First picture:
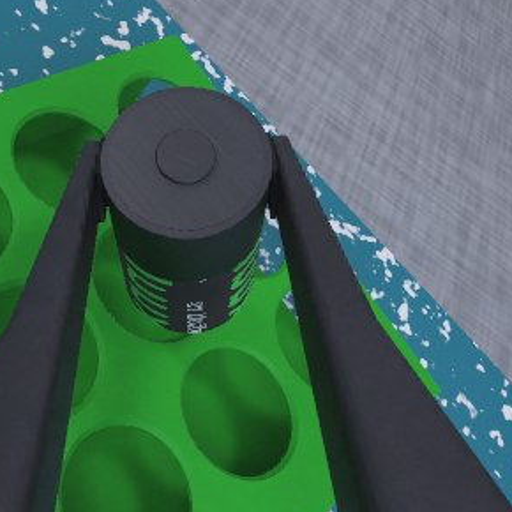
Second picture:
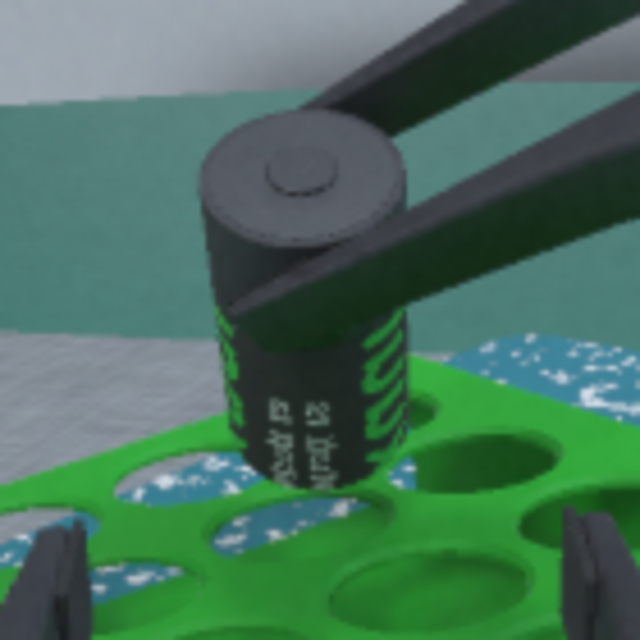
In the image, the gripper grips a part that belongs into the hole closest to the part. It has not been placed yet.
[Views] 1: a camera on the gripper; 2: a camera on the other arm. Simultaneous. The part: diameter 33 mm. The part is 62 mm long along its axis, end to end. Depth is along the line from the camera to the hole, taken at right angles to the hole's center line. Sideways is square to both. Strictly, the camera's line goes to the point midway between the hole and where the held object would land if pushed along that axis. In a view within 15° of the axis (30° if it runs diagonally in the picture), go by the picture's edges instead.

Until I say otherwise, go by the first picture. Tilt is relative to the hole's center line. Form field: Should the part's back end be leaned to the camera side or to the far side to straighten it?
The back end should be leaned 27° to the far side.
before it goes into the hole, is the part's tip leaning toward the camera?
no
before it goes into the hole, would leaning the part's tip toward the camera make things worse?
no
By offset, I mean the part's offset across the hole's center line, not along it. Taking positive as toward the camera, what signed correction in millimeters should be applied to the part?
-4 mm
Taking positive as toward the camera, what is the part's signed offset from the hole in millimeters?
+4 mm
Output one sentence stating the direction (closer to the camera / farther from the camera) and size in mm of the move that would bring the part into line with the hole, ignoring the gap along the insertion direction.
Move it 4 mm farther from the camera.
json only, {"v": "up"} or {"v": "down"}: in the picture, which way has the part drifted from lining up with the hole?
{"v": "down"}
